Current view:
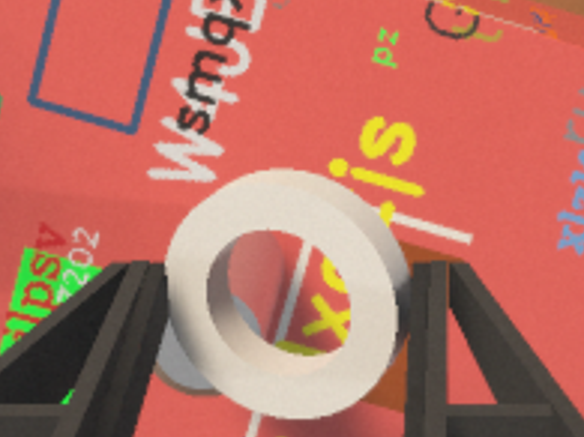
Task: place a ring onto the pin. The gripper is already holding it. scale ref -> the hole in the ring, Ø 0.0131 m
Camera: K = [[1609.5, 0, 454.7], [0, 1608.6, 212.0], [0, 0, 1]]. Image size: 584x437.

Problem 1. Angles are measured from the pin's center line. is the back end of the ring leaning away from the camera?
yes
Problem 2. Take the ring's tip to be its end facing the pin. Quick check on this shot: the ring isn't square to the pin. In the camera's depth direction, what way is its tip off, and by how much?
Toward the camera, 8°
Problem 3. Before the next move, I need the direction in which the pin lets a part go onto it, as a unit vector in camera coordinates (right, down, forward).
[-0.01, -0.28, 0.96]
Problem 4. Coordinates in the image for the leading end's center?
(297, 285)
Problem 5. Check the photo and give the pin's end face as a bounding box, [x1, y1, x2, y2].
[154, 304, 245, 389]
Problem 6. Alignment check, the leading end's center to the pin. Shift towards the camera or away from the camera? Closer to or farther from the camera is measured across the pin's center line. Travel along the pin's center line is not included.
away
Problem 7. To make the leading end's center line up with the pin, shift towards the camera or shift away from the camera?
away
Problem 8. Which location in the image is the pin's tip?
(200, 347)
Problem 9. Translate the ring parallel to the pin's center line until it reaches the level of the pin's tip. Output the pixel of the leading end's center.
(313, 224)
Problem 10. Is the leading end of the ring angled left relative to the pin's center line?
no
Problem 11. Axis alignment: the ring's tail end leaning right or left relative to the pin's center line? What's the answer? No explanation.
left
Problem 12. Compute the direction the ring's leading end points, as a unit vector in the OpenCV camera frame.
[0.30, -0.31, 0.90]
